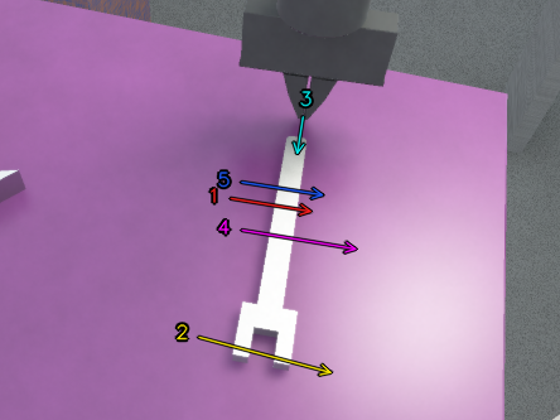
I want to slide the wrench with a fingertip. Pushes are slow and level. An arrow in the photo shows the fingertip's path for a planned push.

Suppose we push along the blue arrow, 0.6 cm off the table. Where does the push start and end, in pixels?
From (241, 182) to (322, 194)

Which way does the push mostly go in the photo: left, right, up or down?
right

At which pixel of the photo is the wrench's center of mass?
(279, 247)

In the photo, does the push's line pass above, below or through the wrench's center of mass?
Above it

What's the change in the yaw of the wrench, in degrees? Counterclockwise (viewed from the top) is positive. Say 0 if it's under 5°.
-21
